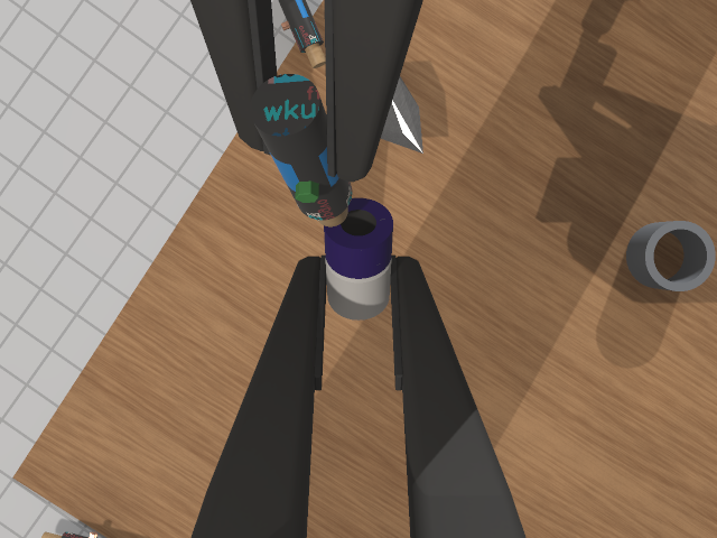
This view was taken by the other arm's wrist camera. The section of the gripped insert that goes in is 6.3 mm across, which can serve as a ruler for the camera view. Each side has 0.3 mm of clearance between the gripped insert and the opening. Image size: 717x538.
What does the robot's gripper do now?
Tilt the gripped insert's back end 9 deg to the right and 19 deg away from the viewer, pivoting on its tip. Shift the gripped insert 5 mm to the right. Then push it straight in.
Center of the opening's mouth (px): (358, 222)
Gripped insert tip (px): (331, 212)
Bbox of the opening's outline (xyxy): [340, 209, 376, 235]
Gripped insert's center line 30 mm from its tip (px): (296, 131)
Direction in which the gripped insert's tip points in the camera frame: [0.15, 0.34, 0.93]
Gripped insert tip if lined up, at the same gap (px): (358, 211)
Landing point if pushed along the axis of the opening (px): (332, 223)
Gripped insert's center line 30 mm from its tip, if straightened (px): (326, 80)
